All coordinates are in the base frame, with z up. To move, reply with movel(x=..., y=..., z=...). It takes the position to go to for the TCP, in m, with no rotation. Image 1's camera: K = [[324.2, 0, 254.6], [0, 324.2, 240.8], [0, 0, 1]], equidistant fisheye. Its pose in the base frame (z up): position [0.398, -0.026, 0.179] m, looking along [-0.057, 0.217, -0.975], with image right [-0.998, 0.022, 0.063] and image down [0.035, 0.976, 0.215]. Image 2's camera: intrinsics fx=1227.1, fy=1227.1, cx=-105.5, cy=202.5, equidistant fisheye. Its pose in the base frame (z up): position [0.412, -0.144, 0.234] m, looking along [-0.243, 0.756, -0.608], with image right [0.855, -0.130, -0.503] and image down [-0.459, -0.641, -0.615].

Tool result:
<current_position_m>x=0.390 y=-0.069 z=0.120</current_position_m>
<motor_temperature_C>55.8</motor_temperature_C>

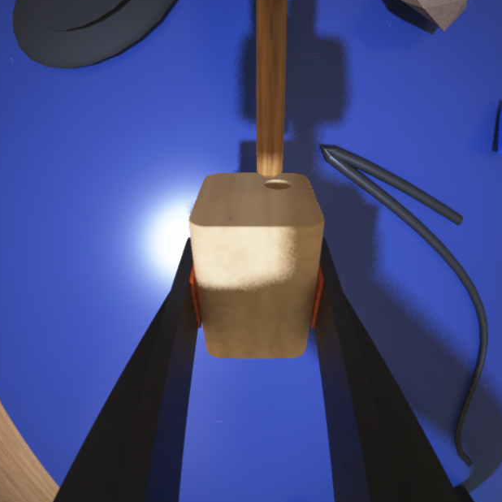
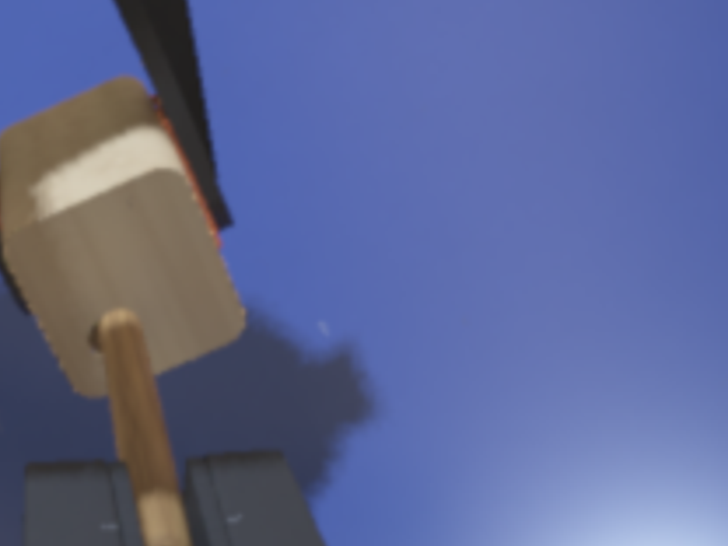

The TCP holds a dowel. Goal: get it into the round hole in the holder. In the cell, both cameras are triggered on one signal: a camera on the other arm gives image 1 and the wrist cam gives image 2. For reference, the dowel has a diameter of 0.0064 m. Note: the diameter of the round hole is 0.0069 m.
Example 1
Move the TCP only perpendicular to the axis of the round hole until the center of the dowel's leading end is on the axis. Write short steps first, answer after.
Now at x=0.390 y=-0.069 z=0.120
Move by x=-0.003 y=-0.001 z=-0.003
x: 0.390 - 0.003 = 0.387
y: -0.069 - 0.001 = -0.070
z: 0.120 - 0.003 = 0.117
Final answer: movel(x=0.387, y=-0.070, z=0.117)
